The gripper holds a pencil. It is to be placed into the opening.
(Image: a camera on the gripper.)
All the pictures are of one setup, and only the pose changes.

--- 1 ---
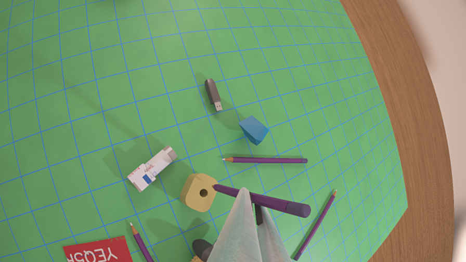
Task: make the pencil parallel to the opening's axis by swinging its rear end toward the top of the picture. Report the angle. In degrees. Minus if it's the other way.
+3.4

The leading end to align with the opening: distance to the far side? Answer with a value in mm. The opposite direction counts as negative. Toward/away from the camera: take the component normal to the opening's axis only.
-5

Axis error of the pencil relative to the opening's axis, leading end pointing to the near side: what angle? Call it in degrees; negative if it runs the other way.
+2.0

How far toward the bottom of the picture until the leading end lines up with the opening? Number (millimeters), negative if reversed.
+10

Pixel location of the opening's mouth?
x=203, y=193

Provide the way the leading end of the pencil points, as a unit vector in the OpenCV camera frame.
[-0.44, 0.11, 0.89]

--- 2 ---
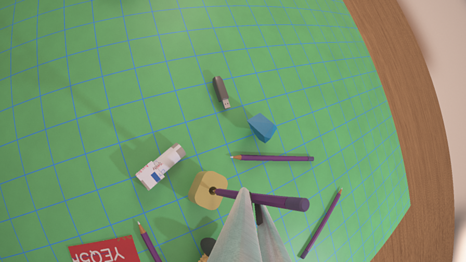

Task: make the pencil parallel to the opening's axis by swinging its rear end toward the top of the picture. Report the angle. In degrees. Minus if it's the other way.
0.0

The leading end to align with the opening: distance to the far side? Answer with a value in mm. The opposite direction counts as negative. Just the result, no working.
0

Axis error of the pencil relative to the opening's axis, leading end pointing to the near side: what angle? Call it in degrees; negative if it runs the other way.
0.0

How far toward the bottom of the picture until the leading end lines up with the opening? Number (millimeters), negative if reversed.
0

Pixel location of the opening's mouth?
x=213, y=190

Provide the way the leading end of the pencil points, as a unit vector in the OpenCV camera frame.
[-0.42, 0.18, 0.89]

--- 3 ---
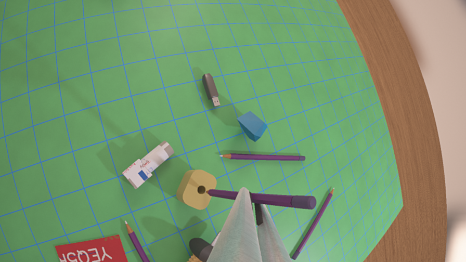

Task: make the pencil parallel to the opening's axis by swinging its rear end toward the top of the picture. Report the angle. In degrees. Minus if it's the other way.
-1.1

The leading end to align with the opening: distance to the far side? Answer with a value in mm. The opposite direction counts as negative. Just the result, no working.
-5

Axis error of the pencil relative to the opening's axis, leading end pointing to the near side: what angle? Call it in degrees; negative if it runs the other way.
+3.9

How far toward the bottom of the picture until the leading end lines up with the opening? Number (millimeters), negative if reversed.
-1

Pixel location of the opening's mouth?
x=201, y=189

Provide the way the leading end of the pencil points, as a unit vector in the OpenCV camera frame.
[-0.51, 0.18, 0.84]

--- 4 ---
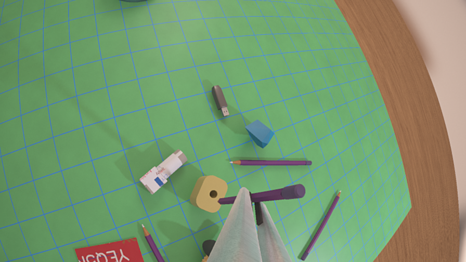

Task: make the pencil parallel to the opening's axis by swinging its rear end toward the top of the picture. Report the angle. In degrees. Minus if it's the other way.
-5.1

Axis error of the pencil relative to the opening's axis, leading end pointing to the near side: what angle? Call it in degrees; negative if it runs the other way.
-2.9

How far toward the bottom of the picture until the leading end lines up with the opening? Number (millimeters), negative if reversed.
-8

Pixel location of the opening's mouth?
x=213, y=194

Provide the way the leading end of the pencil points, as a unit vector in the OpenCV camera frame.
[-0.37, 0.31, 0.87]

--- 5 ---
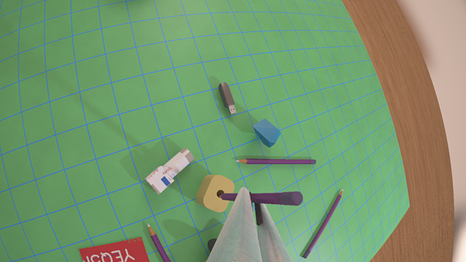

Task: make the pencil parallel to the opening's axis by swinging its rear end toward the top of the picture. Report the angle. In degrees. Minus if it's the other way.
-2.8

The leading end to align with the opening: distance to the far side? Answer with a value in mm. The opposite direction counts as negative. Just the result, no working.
+4

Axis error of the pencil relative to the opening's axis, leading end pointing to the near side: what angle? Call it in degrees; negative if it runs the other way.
-5.8

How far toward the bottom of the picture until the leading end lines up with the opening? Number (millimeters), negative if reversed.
-3

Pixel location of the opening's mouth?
x=220, y=193

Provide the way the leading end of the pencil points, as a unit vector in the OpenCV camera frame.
[-0.33, 0.25, 0.91]

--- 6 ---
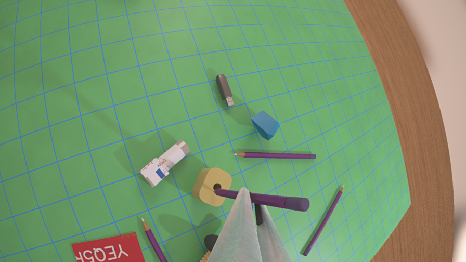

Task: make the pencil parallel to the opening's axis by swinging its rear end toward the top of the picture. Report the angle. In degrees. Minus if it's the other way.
0.0

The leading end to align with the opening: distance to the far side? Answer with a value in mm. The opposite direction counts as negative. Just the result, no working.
+4

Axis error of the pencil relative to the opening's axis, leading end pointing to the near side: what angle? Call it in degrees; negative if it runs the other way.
0.0

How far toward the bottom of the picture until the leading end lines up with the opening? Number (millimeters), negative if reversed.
-5

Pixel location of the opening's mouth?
x=217, y=187

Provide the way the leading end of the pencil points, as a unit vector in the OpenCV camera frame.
[-0.42, 0.18, 0.89]
